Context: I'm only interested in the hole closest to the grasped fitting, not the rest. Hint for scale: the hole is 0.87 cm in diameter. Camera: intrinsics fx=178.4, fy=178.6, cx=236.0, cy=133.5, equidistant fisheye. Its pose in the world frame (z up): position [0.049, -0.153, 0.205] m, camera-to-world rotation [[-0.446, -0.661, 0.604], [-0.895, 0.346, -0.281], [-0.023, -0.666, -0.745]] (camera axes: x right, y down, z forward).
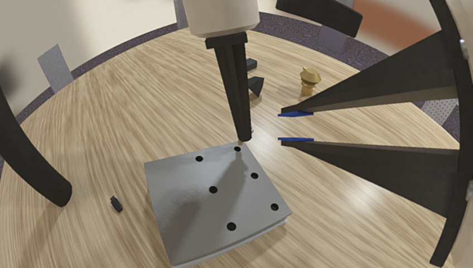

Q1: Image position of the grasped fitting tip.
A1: (239, 143)
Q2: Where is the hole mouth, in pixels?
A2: (237, 148)
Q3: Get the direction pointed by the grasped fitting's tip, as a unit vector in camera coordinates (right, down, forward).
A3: [-0.17, 0.52, 0.84]
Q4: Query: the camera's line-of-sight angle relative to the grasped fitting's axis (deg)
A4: 31°
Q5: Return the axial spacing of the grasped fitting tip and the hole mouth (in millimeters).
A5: 9.9 mm
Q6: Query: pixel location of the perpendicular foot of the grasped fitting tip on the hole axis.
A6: (238, 143)
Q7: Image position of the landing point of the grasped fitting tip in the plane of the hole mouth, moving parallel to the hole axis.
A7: (238, 148)
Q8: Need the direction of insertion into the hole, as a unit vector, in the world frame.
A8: [0.00, 0.22, -0.98]
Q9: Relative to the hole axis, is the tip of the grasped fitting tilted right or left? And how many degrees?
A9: Can't tell exactly from this view: somewhere between 11° left and 45° right. A closer look or another angle would help.
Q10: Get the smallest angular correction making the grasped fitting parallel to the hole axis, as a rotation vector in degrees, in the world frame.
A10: [7, 14, 3]
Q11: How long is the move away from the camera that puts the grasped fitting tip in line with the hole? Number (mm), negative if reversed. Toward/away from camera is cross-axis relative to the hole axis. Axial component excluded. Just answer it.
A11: -1.0
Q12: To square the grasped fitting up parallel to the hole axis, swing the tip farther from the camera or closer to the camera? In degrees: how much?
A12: Unclear from this view: probably between 24° closer and 31° farther. A closer look or another angle would help.
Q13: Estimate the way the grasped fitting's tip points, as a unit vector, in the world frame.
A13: [0.24, 0.10, -0.97]
